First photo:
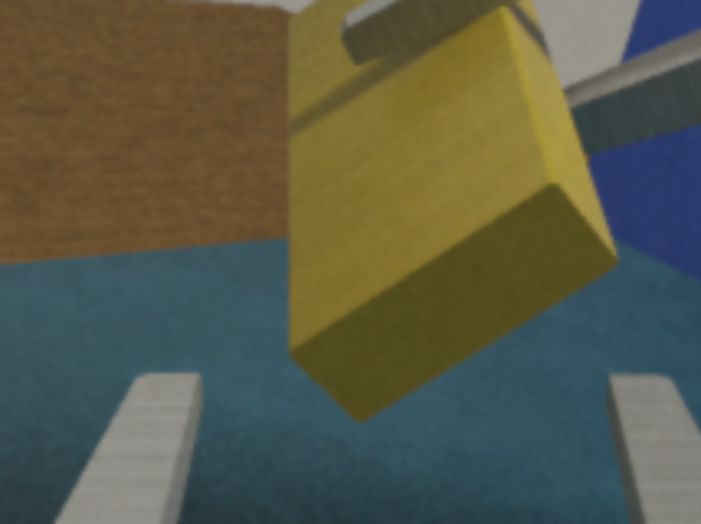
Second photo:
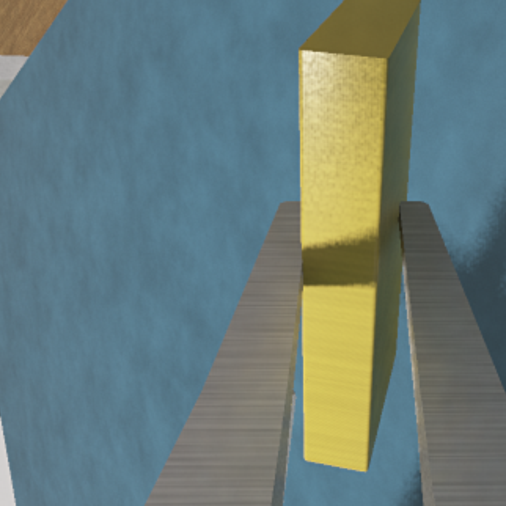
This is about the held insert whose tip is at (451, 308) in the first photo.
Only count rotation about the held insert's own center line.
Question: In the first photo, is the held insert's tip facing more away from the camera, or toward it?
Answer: toward
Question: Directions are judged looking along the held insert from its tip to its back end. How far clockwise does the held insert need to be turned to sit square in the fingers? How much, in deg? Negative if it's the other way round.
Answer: 12.3
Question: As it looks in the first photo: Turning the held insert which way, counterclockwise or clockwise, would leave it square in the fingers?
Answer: clockwise
